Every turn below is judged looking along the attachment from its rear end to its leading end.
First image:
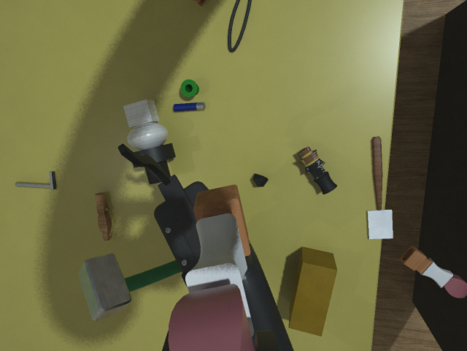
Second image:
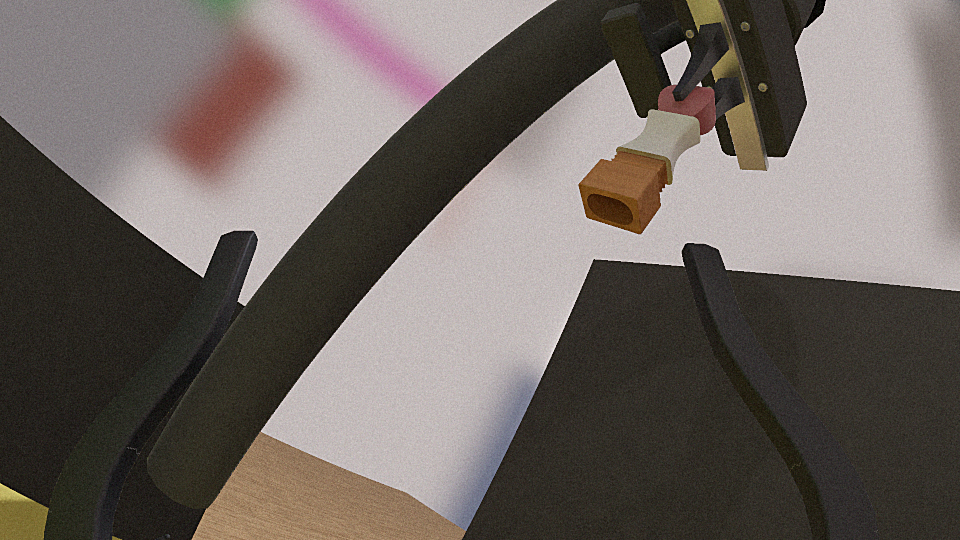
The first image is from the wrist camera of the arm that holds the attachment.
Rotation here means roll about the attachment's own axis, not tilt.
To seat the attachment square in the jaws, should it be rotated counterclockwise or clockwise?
clockwise
